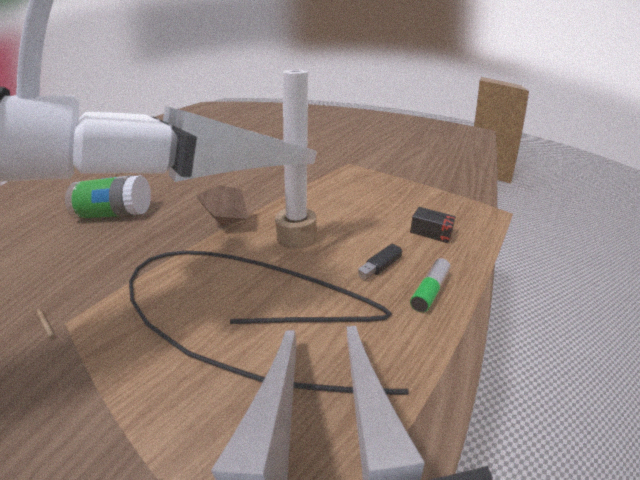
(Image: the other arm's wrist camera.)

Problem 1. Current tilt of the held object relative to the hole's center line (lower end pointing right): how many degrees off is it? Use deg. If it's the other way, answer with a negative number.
-2.1
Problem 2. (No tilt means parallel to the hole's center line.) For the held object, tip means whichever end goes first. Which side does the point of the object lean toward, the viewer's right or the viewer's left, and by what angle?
The viewer's left, 2.1°
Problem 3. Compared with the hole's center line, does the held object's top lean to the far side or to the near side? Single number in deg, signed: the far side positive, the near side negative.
-2.7
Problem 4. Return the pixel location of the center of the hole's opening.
(295, 216)
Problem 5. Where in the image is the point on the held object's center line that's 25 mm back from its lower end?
(295, 188)
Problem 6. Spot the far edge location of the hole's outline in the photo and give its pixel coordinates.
(295, 210)
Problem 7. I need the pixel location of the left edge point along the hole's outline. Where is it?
(284, 217)
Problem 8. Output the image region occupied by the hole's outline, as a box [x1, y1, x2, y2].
[284, 210, 307, 222]
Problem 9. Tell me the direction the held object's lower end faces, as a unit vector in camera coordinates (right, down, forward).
[-0.03, 0.81, 0.59]
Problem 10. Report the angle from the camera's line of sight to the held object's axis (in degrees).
58.3
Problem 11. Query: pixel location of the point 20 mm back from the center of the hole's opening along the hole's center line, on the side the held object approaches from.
(294, 195)
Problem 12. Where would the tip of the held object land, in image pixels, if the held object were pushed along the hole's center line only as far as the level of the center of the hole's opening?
(296, 216)
